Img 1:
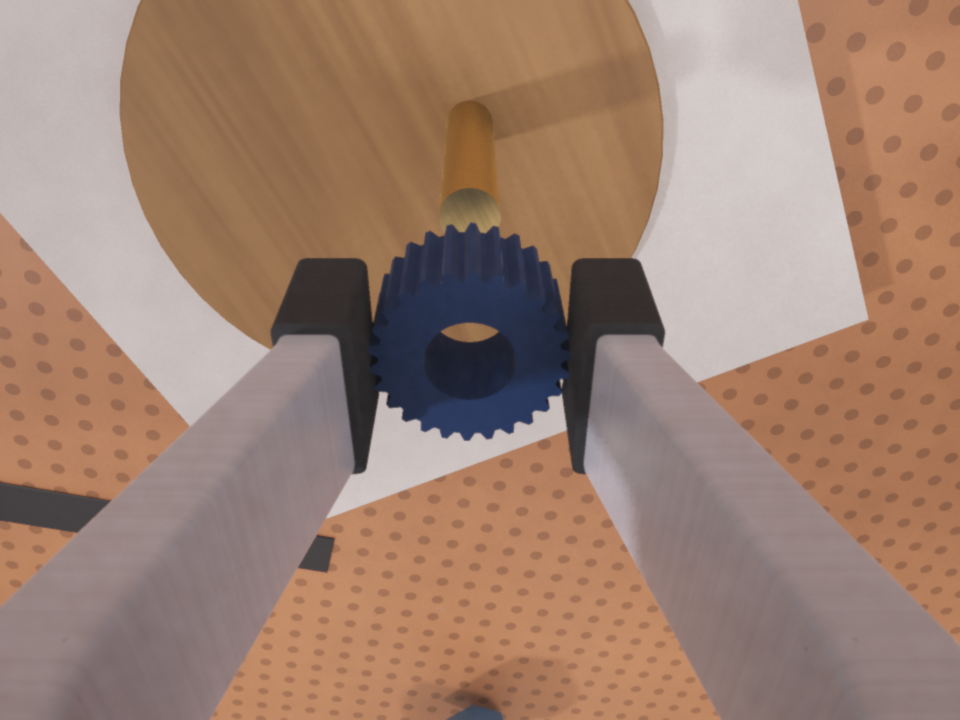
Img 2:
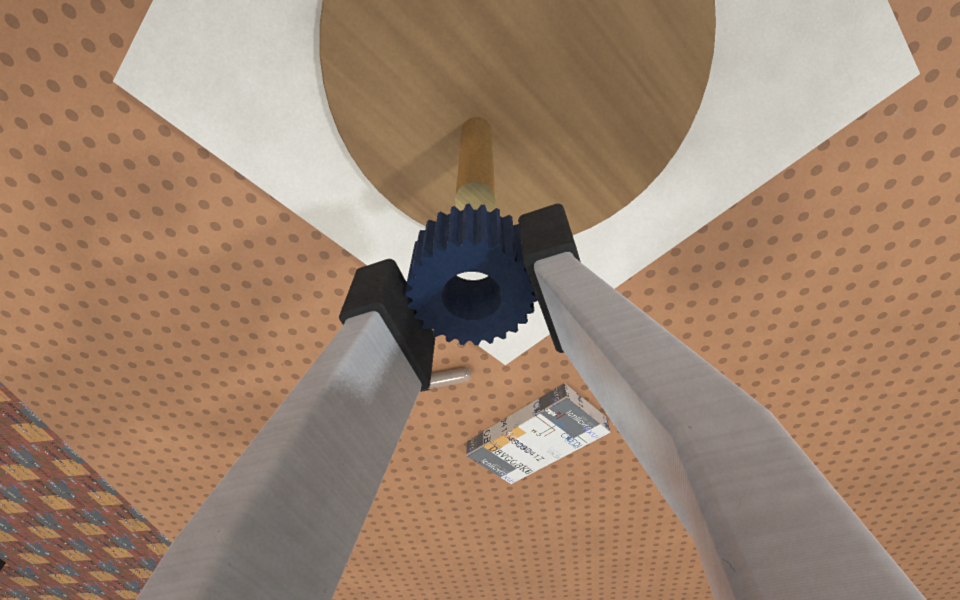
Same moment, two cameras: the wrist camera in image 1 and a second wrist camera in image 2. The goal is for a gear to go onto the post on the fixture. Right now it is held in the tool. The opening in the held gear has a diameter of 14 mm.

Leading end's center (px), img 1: (469, 307)
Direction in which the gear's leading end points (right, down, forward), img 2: [0.00, -0.61, 0.79]
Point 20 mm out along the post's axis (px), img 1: (470, 261)
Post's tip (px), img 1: (469, 217)
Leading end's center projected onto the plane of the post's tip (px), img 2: (474, 197)
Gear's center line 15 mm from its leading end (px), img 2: (472, 292)
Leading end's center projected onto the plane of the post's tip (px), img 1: (469, 222)
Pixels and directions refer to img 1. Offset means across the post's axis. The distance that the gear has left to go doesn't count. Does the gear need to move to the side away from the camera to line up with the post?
No
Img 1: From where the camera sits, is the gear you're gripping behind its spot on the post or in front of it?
Behind
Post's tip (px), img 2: (475, 200)
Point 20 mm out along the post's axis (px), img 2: (474, 232)
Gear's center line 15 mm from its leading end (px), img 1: (469, 356)
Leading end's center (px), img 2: (472, 257)
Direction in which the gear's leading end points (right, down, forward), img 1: [-0.01, -0.56, 0.83]
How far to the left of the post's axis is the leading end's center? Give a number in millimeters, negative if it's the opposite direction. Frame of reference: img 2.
0
